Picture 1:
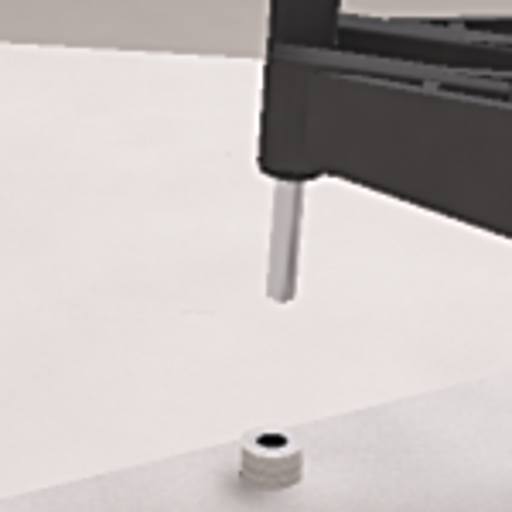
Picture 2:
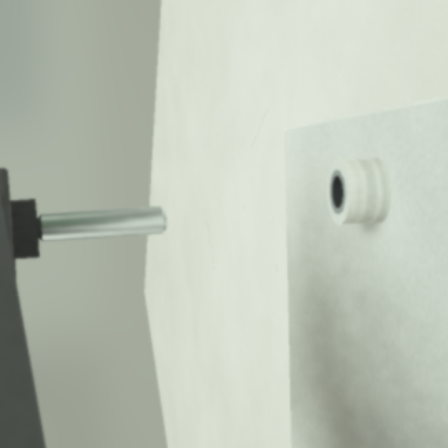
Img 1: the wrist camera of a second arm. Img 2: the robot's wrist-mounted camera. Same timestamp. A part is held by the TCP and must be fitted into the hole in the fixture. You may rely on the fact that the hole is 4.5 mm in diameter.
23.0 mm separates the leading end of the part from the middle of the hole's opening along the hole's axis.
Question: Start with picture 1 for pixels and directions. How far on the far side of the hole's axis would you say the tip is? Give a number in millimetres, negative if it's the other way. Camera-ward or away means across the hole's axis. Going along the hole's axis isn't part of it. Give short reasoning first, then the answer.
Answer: Picture 1: tip at (280, 298), hole at (272, 441)
Picture 2: tip at (165, 219), hole at (337, 192)
Let g be the gap along the axis, d the offset away from picture 1's camera, and s the offset to the right in picture 1
s ≈ 0.7 mm
In picture 1 it looks 18.5 mm out along the axis: 0.87 g + 0.49 d = 18.5
In picture 2 it looks 3.1 mm across the axis (down is positive): -0.85 d + 0.52 s = 3.1
Solving: g = 23.1 mm, d = -3.2 mm
Answer: -3.2
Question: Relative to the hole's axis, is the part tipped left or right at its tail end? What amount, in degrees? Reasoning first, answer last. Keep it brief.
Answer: Tip at (280, 298)
30 mm back along its center line: (299, 76)
If it were straight, that would be at (285, 75)
The difference has a component of 13.9 px right
At about 8.16 px/mm, that's 13.9 / 8.16 = 1.7 mm
Its tail end leans asin(1.7 / 30) = 3° that way, so its tip points left
Answer: right, 3°
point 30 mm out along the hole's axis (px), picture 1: (276, 238)
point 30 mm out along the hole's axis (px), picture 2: (114, 199)
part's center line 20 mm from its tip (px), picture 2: (23, 229)
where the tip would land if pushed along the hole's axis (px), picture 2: (335, 214)
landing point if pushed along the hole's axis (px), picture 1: (277, 452)
